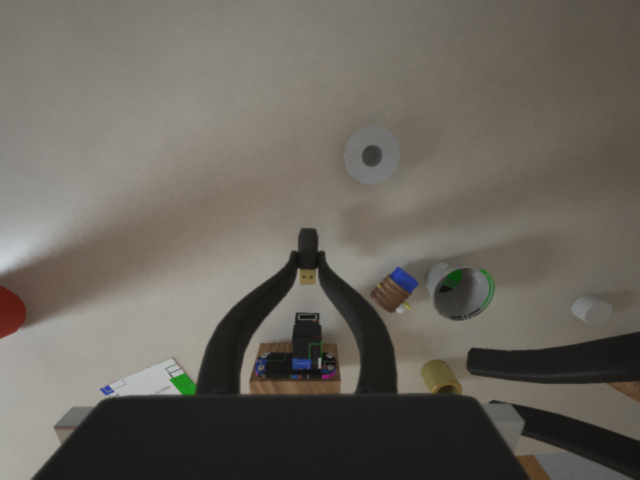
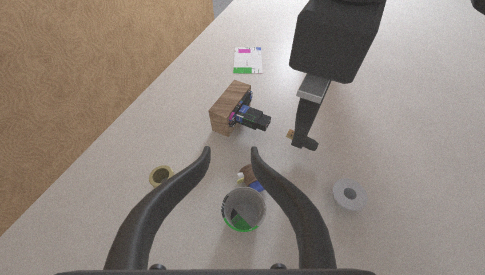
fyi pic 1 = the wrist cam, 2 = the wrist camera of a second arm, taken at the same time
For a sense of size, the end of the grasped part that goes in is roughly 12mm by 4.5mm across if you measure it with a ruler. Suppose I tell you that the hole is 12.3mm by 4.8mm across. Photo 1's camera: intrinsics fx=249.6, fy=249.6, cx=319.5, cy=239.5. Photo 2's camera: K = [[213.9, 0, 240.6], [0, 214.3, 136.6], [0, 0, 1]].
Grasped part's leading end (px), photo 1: [307, 283]
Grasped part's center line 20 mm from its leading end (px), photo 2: [301, 139]
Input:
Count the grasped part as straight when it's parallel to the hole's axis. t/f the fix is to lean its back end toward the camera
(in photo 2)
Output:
true
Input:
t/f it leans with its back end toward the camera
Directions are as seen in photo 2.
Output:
false
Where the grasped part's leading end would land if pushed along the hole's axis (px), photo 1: [307, 315]
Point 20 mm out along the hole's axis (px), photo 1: [307, 294]
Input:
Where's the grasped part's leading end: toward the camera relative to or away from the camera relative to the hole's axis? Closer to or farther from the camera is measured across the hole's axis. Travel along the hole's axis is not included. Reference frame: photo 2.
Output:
Away
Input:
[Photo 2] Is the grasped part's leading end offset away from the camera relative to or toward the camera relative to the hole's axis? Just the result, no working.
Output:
Away
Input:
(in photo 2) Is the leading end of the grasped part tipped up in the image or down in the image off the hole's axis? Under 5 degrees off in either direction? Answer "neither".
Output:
Up
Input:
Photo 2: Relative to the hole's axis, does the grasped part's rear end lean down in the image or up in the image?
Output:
Down
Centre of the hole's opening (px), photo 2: [268, 124]
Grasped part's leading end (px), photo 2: [287, 132]
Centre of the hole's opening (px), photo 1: [307, 317]
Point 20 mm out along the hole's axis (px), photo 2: [282, 129]
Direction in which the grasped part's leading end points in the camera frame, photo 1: [-0.02, 0.99, 0.16]
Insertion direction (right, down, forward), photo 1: [-0.02, 0.95, 0.31]
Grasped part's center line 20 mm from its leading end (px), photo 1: [307, 257]
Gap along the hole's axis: 28 mm
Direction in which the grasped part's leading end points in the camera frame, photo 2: [-0.87, -0.46, 0.16]
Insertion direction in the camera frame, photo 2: [-0.89, -0.37, 0.29]
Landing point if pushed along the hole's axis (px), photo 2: [268, 125]
